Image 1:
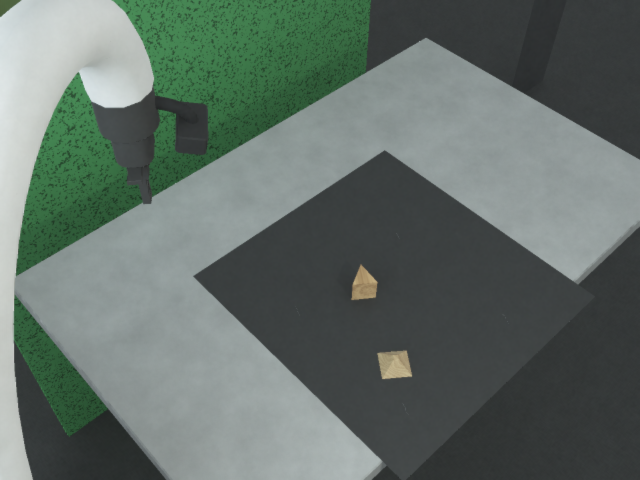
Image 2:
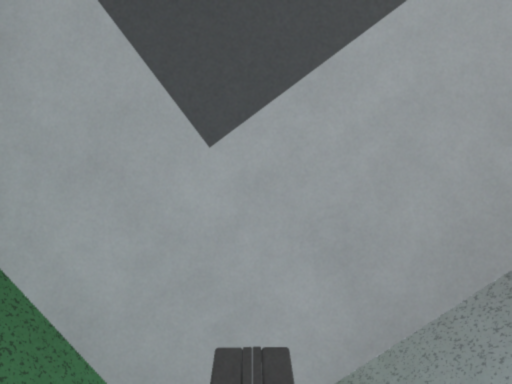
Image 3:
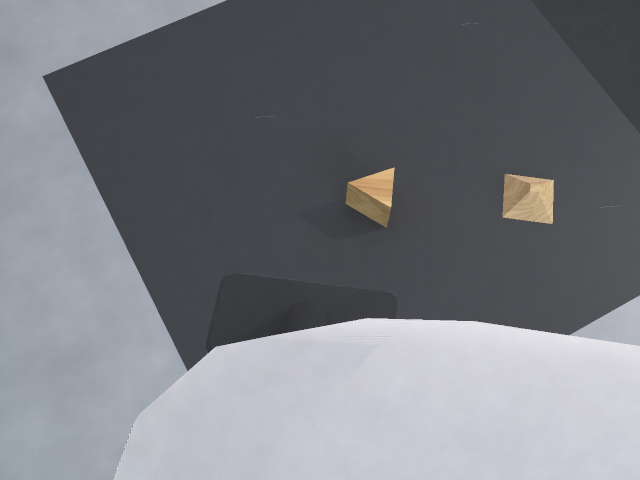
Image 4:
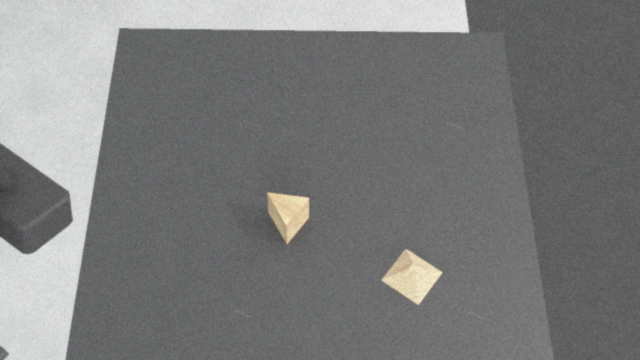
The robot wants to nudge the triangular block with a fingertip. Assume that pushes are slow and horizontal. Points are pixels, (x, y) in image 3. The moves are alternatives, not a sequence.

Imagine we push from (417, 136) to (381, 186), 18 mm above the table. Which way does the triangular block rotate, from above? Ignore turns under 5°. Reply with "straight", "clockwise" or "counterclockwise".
clockwise

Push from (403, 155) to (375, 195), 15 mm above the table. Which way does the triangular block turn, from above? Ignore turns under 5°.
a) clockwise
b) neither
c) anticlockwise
a

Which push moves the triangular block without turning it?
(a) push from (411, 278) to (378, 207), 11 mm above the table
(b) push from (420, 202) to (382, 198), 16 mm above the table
(b)

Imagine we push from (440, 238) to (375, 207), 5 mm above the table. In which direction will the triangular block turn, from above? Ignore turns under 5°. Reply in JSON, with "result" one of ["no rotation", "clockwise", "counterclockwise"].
{"result": "clockwise"}

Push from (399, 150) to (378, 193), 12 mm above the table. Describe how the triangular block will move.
It slides, and turns clockwise by about 30° (seen from above).

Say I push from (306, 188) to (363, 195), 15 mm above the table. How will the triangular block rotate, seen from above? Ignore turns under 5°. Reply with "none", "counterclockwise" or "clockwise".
none
